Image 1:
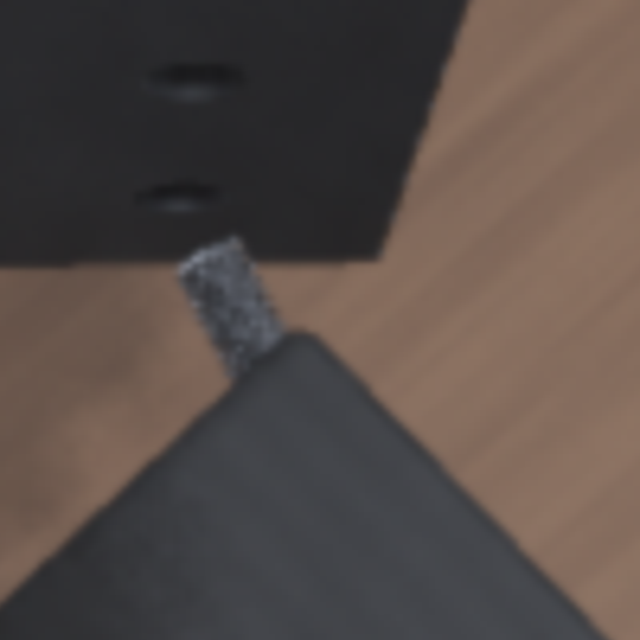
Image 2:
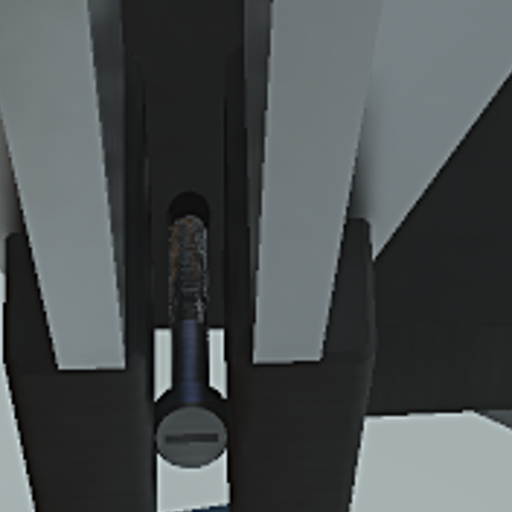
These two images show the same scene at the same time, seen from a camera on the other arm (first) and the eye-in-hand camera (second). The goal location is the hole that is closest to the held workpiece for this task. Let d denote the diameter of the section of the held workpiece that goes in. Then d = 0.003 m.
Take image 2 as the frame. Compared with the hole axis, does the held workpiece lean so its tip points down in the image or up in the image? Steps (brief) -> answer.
Tip at (187, 232)
20 mm back along its center line: (190, 393)
If it were straight, that would be at (188, 259)
The difference has a component of 138.0 px down in the image
At about 15.53 px/mm, that's 138.0 / 15.53 = 8.9 mm
Its rear end leans asin(8.9 / 20) = 26° that way, so its tip points up in the image
Final answer: Up

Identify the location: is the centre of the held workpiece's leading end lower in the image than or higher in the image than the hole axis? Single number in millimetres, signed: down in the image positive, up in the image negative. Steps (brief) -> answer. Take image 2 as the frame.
Tip at (187, 232), hole at (189, 216)
Gap along the axis ≈ 2.3 mm
Pushed straight in, it lands at (187, 230)
Its miss has a component of 13.4 px down in the image
Scale that way ≈ 14.08 px/mm
Offset = 13.4 / 14.08 = 1.0 mm
Final answer: 1.0
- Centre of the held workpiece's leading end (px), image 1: (208, 258)
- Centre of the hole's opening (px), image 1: (182, 198)
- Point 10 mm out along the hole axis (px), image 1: (185, 461)
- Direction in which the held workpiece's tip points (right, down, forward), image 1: [-0.45, -0.89, 0.04]
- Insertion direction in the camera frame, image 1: [-0.01, -1.00, 0.04]
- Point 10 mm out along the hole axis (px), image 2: (189, 227)
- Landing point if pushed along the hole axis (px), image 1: (207, 198)
